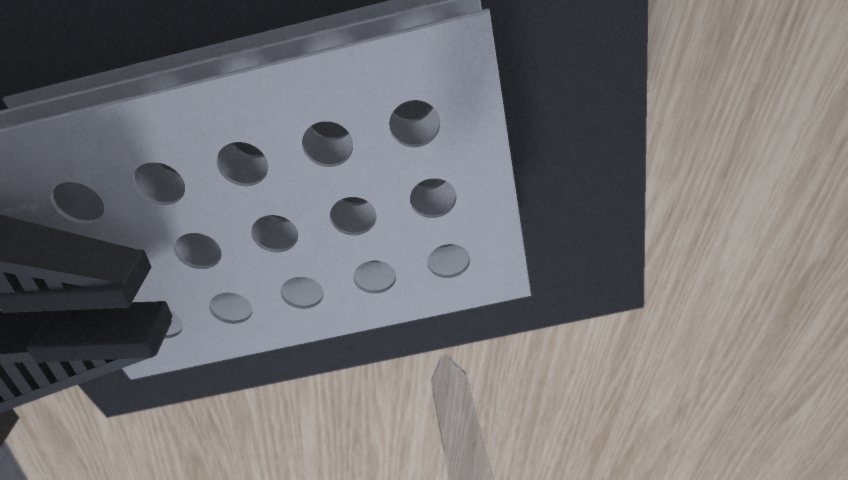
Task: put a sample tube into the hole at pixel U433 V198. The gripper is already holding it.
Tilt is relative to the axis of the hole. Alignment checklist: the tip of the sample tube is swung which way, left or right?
left
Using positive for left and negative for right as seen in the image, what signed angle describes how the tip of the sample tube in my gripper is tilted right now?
3°
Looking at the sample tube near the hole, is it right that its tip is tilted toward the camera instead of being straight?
No
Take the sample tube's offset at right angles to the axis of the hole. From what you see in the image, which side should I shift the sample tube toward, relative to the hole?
The right
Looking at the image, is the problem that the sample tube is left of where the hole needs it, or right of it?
It's left of it.
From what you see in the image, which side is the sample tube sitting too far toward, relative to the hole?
The left
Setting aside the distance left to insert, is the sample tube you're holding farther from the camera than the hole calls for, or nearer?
Farther
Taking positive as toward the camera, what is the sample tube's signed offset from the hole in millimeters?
-22.6 mm
